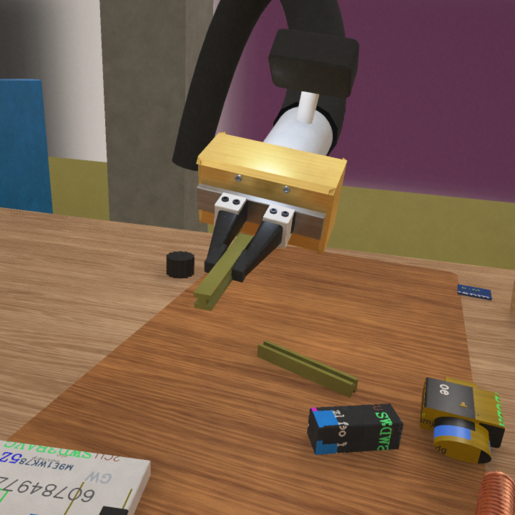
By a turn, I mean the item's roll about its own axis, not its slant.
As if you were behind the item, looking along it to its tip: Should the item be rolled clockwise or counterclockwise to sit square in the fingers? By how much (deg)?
counterclockwise, 6°
